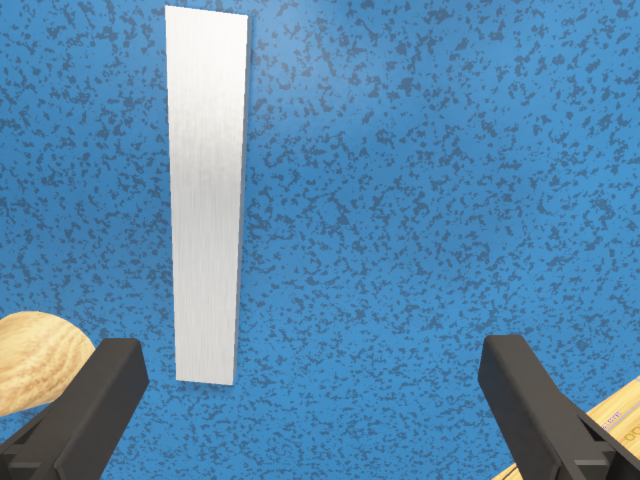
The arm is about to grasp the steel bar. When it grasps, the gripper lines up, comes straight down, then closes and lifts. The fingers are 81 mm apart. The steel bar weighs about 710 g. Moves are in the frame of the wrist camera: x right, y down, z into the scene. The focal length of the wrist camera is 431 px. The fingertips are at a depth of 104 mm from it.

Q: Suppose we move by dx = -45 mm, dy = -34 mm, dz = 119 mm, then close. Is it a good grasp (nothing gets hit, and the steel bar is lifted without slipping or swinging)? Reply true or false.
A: true
